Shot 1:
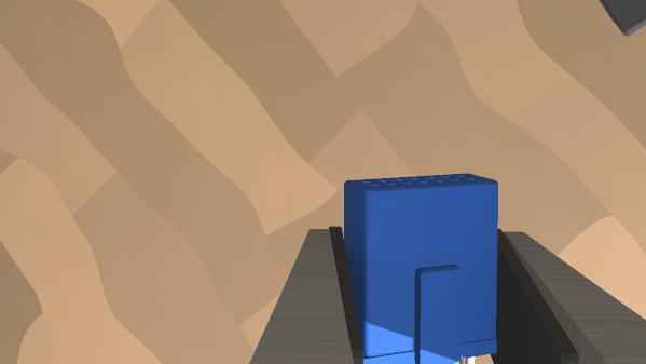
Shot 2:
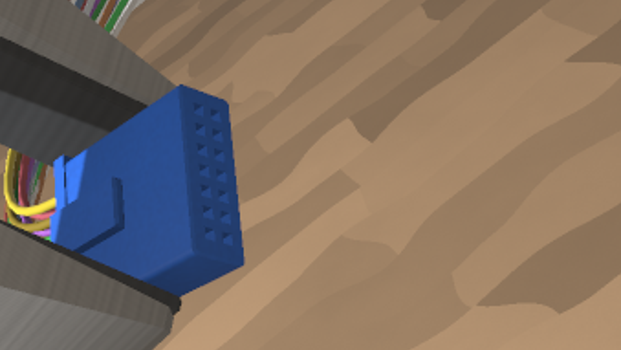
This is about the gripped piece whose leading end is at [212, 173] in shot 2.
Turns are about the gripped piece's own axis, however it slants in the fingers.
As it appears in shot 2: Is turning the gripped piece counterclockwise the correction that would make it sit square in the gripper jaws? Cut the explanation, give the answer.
No
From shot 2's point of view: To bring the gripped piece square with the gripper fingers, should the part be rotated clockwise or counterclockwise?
Clockwise
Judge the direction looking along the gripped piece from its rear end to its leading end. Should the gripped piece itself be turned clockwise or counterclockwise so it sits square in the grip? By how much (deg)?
Counterclockwise, 19.1 deg
